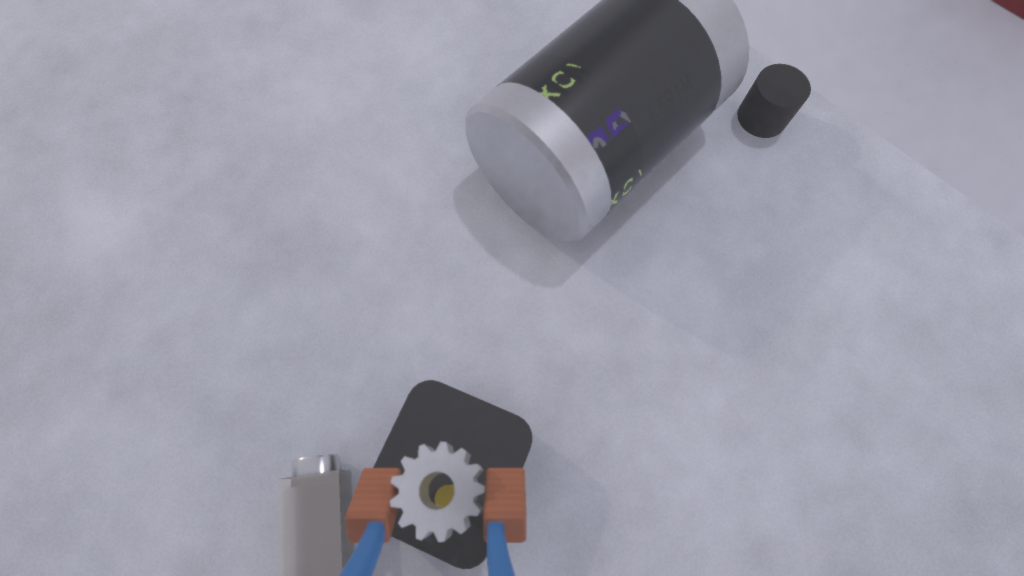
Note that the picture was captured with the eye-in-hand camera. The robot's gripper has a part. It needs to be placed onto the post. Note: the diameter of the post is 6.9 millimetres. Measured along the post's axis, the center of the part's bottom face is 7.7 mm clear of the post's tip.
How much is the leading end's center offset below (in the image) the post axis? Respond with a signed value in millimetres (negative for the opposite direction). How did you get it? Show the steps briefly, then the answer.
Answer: Leading end at x=444, y=490, post at x=447, y=498
Gap along the axis ≈ 7.7 mm
Pushed straight on, it lands at x=447, y=489
Its miss has a component of 9.0 px up in the image
Scale that way ≈ 3.97 px/mm
Offset = 9.0 / 3.97 = 2.3 mm
=> -2.3
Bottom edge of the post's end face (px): x=446, y=512
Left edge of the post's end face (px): x=434, y=498
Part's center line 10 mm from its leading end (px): x=439, y=490
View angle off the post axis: 6°
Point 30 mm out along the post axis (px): x=432, y=502
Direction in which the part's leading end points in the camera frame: [0.00, 0.34, 0.94]
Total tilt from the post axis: 0°
